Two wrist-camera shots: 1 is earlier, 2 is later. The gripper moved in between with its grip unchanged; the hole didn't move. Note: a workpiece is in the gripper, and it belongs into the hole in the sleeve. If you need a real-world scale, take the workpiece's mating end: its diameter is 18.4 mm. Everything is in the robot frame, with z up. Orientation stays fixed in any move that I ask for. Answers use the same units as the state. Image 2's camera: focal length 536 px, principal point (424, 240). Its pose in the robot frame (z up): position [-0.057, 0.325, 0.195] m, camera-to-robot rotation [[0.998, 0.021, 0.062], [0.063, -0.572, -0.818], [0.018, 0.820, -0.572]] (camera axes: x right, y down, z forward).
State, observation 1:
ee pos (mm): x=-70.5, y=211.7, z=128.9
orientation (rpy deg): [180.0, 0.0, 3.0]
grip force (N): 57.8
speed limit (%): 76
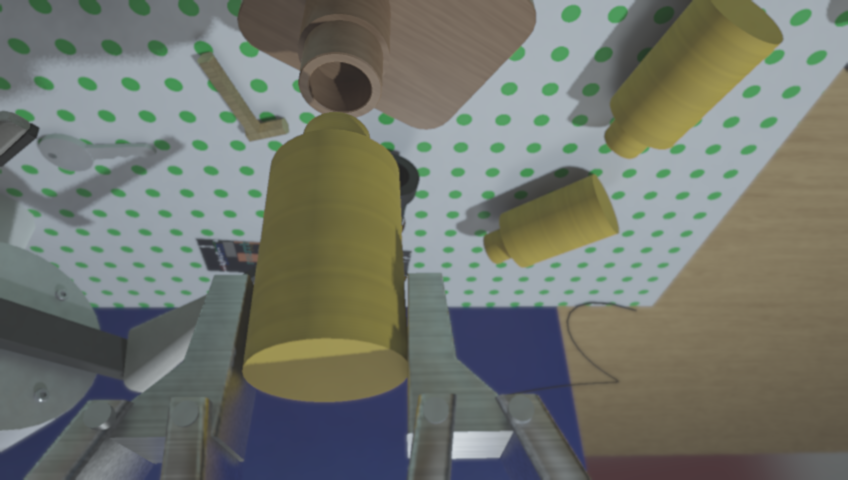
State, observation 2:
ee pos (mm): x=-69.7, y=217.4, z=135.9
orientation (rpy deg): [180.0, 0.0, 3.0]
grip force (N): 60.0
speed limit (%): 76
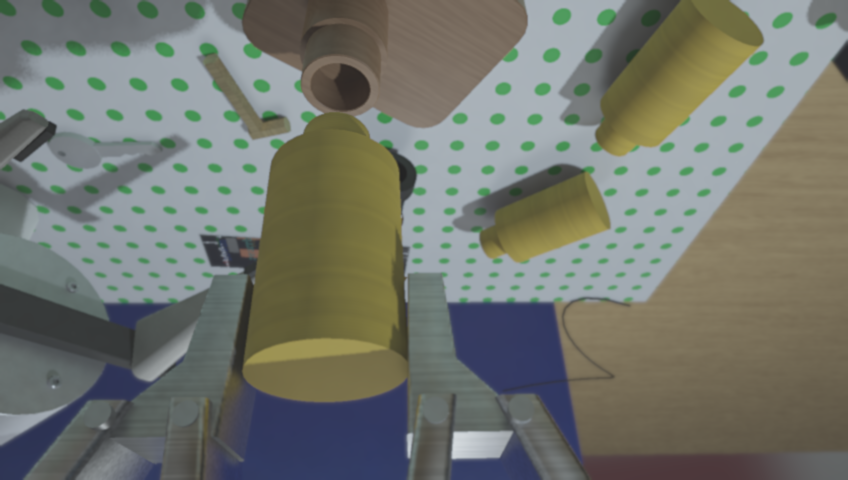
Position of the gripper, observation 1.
x=-70.5, y=211.7, z=128.9
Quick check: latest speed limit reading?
76%
